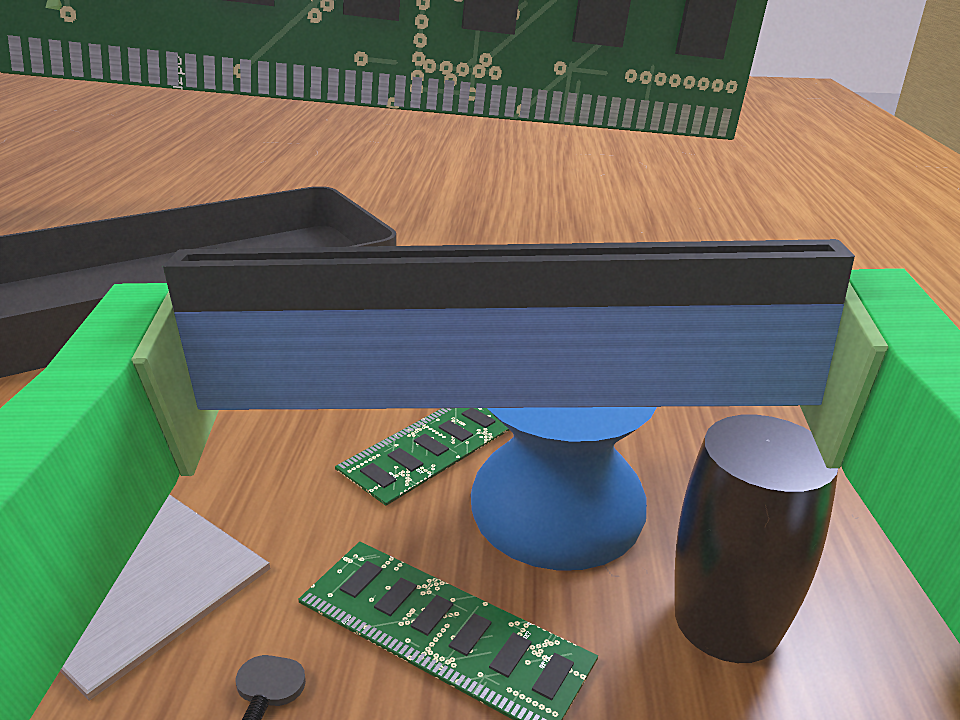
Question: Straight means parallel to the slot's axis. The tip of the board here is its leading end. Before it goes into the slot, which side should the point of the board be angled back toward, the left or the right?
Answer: It should be angled back toward the right.
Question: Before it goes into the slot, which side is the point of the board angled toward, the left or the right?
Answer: It's angled toward the left.
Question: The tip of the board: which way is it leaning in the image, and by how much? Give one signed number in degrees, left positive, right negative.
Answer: 8°
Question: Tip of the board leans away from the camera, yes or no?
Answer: No
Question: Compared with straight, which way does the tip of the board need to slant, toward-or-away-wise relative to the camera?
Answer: Away from the camera
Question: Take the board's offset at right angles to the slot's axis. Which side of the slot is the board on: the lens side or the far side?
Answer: the lens side
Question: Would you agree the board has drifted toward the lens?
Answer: Yes
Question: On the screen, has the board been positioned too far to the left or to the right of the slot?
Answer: It has been positioned too far to the left.
